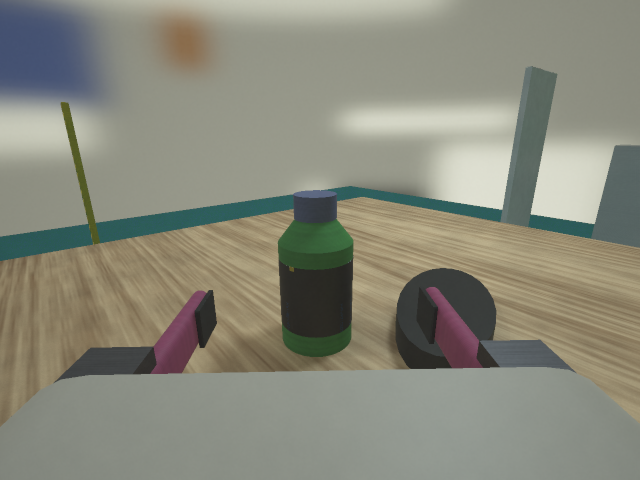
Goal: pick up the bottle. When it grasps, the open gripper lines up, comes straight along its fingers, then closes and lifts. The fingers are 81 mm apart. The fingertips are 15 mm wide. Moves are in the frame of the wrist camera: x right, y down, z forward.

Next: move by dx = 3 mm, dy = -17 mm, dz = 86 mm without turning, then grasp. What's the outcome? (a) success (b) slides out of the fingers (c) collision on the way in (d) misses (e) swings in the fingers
a
